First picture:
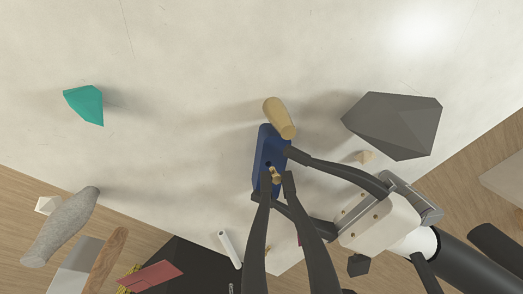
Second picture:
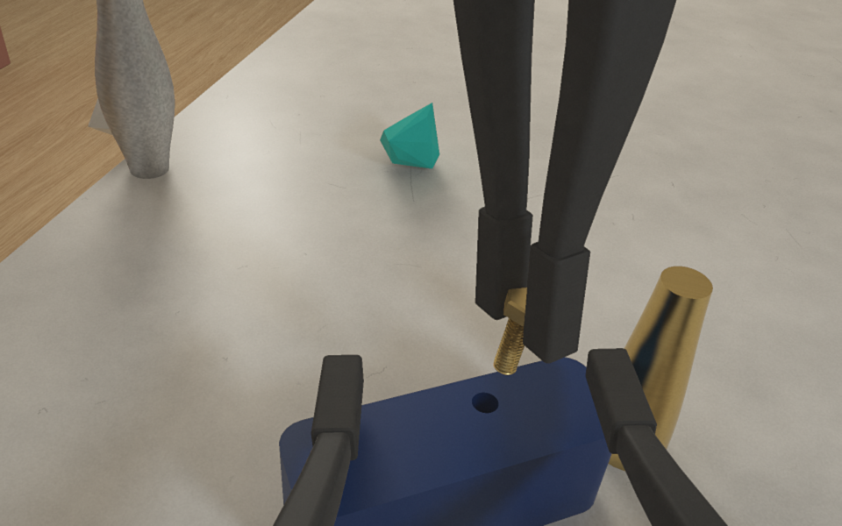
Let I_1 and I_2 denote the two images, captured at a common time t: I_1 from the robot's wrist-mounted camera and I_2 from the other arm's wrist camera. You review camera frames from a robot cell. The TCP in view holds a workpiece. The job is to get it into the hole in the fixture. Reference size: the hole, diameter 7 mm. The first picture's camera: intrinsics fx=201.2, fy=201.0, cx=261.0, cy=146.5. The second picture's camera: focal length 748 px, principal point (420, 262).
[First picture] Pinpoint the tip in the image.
(272, 168)

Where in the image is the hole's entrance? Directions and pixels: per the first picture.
(268, 163)

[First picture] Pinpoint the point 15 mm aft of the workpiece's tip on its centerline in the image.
(275, 176)

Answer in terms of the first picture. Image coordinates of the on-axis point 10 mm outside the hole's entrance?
(270, 169)

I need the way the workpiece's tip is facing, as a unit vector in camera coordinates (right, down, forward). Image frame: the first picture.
[-0.15, -0.36, 0.92]

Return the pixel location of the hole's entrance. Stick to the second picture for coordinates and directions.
(485, 402)

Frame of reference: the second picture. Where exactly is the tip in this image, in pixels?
(504, 367)

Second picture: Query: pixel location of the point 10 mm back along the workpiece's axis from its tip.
(515, 336)

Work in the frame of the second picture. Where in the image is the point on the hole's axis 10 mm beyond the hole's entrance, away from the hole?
(490, 375)

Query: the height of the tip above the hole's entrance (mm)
12.9

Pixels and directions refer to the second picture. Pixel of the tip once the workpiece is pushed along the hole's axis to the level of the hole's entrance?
(497, 402)

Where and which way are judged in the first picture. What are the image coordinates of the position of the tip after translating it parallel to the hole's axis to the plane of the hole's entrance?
(269, 161)

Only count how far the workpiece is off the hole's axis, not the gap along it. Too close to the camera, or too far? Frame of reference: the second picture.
Too far.

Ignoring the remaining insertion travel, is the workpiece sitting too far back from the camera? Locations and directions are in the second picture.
Yes.

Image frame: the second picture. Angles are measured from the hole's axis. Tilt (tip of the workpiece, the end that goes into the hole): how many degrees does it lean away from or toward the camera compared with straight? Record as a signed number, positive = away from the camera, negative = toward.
-6°

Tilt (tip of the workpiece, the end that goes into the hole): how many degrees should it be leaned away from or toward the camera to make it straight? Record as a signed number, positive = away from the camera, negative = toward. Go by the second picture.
6°

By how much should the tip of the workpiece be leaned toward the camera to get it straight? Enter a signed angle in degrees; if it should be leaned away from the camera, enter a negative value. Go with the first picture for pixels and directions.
8°

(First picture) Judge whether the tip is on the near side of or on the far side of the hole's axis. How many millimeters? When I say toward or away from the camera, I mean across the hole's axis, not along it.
2.5 mm to the near side

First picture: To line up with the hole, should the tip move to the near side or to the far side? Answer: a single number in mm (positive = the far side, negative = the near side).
2.5
